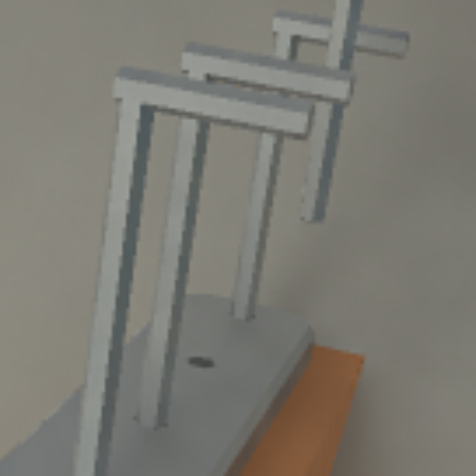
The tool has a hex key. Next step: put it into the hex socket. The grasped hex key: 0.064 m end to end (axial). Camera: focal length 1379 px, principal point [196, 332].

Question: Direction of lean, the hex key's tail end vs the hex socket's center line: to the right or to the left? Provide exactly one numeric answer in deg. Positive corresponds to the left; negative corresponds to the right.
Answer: 0
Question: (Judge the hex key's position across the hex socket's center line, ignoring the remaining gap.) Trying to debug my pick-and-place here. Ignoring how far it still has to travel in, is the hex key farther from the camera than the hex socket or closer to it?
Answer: Farther
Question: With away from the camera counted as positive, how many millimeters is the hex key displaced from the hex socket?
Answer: 3.6 mm
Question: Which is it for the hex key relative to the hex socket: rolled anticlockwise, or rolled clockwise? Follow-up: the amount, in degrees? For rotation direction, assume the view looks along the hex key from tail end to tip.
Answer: Can't tell exactly from this view: somewhere between 46° clockwise and 11° anticlockwise. A closer look or another angle would help.
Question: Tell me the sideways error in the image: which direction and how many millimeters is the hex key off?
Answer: Right, 14.5 mm
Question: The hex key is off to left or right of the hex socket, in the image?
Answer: Right
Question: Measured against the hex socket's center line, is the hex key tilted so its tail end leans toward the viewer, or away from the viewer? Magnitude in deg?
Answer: 0°
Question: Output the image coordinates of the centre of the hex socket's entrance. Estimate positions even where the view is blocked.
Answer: [201, 362]
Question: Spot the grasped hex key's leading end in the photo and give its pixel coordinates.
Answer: [311, 219]
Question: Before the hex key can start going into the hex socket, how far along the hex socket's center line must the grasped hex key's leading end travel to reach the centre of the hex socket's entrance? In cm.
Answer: 2.73 cm
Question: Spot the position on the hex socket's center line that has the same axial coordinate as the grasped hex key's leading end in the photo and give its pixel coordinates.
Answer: [224, 211]
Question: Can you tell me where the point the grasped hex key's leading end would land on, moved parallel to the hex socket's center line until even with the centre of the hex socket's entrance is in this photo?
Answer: [284, 368]
